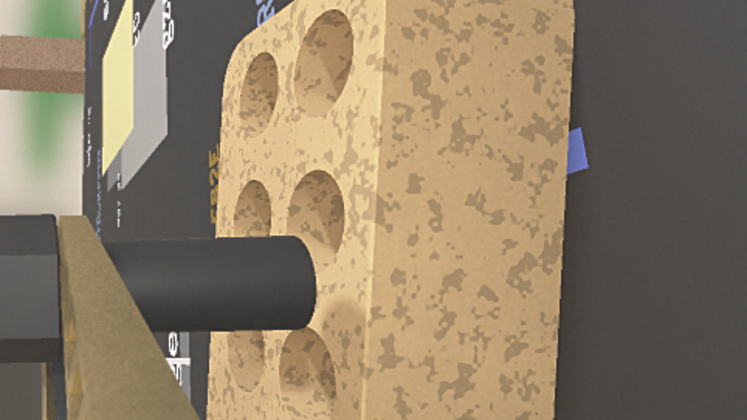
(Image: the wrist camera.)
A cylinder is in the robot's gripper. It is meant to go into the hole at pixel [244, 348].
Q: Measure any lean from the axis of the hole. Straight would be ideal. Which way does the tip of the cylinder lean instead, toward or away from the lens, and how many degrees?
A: Toward the lens, 5°

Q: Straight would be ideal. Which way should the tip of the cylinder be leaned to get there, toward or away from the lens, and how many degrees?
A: Away from the lens, 5°

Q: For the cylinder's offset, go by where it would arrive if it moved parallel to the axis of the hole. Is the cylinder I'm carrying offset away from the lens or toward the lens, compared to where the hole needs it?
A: It's offset toward the lens.

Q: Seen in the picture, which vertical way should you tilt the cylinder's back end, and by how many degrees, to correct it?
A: Up, 4°

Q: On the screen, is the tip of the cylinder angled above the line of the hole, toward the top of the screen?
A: Yes

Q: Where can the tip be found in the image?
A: (293, 282)

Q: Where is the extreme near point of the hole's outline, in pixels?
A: (264, 351)

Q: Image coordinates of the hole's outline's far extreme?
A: (227, 345)

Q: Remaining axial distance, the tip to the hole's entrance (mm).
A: 9.2 mm

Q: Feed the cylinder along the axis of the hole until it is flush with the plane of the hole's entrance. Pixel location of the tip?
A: (347, 284)

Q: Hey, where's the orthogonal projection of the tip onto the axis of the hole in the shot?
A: (205, 346)

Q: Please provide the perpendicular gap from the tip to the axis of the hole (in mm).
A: 42.6 mm
